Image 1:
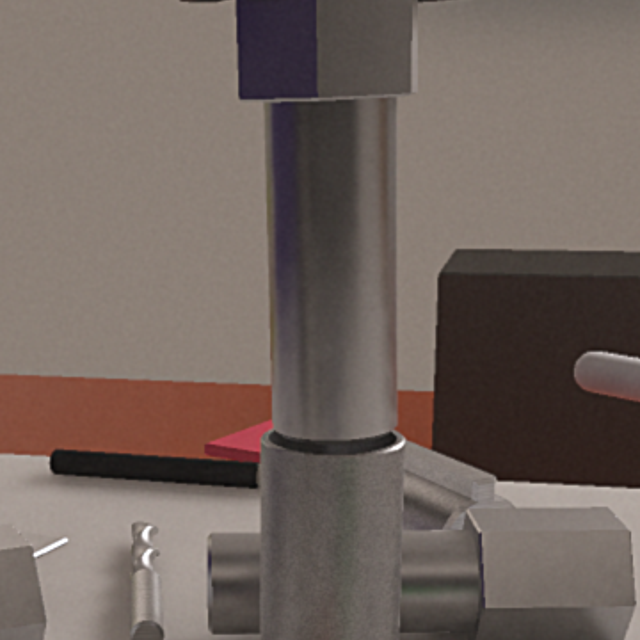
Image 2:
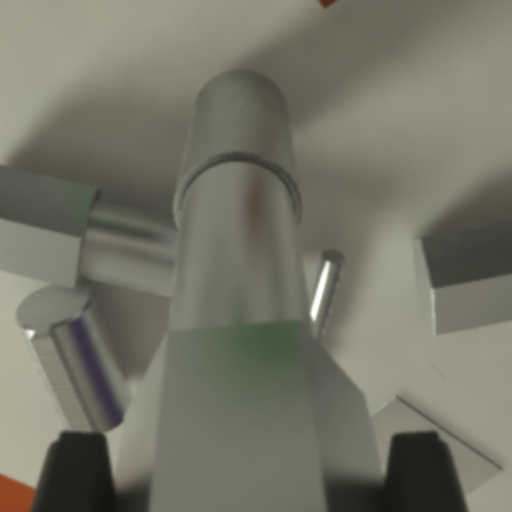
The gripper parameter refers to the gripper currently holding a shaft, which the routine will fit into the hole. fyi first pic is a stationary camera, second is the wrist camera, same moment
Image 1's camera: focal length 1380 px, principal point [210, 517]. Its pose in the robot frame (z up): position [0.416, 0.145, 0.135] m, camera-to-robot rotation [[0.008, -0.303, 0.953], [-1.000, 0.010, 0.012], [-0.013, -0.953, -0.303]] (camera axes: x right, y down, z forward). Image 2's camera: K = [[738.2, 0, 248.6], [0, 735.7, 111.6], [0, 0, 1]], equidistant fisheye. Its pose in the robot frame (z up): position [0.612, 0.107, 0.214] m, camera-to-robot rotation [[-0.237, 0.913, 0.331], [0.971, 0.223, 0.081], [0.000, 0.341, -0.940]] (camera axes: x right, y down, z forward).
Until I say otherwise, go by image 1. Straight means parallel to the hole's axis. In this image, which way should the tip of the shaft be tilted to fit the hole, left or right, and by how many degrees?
Left, 2 degrees
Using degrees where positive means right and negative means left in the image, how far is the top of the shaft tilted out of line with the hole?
-2°
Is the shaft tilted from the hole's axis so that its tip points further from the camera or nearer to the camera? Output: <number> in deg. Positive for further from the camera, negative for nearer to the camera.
1
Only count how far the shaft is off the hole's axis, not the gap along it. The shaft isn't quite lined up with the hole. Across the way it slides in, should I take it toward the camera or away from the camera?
away
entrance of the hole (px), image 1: [332, 437]
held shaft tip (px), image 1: [334, 429]
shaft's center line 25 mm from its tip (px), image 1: [333, 306]
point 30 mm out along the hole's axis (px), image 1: [334, 288]
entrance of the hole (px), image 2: [237, 211]
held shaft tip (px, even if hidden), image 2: [237, 210]
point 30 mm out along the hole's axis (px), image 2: [235, 283]
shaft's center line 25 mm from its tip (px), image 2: [239, 269]
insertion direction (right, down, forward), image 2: [0.00, -0.34, 0.94]
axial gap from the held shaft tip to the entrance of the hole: 1.9 mm
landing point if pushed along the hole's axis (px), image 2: [237, 206]
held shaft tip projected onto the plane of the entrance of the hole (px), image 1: [334, 438]
